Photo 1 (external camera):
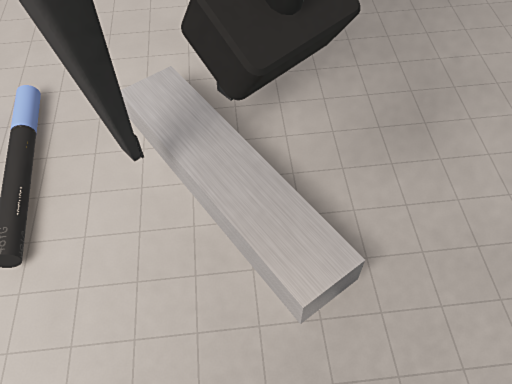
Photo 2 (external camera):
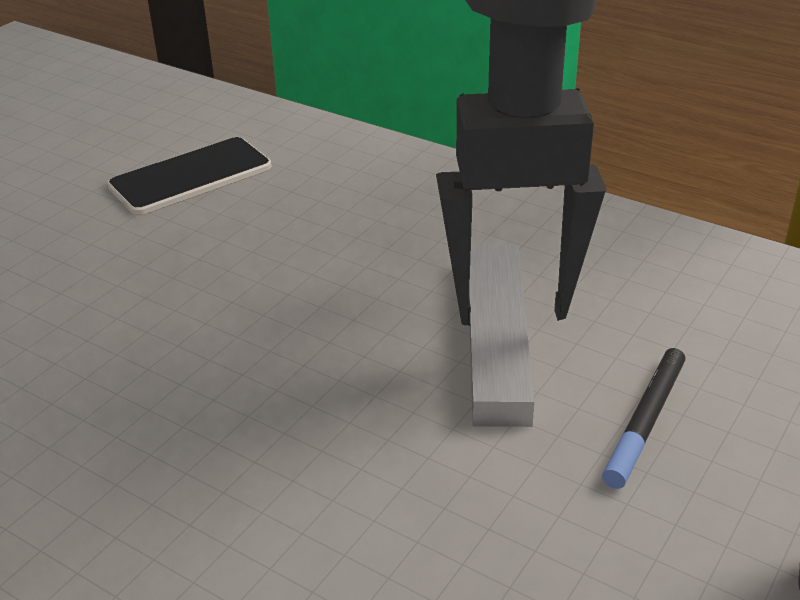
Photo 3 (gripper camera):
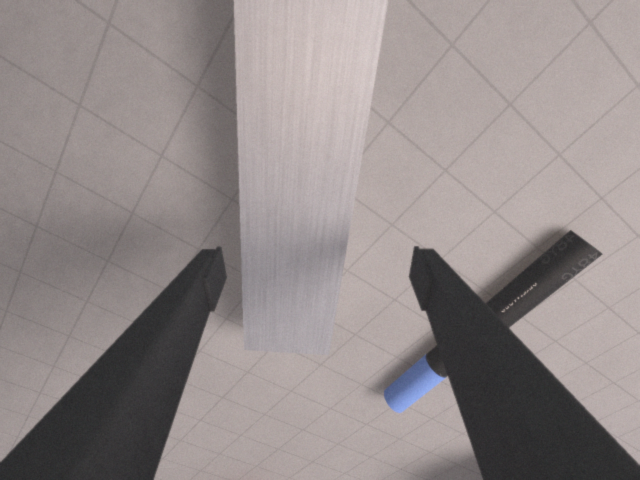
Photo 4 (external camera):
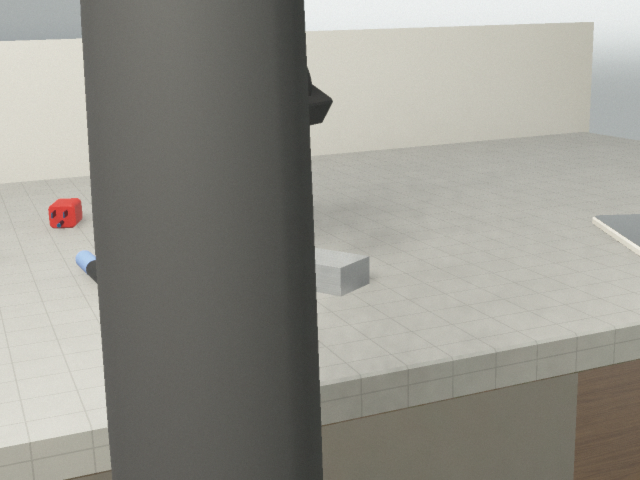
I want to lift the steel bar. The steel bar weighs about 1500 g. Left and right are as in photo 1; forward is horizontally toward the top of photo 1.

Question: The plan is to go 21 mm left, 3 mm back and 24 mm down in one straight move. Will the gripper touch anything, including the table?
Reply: Yes
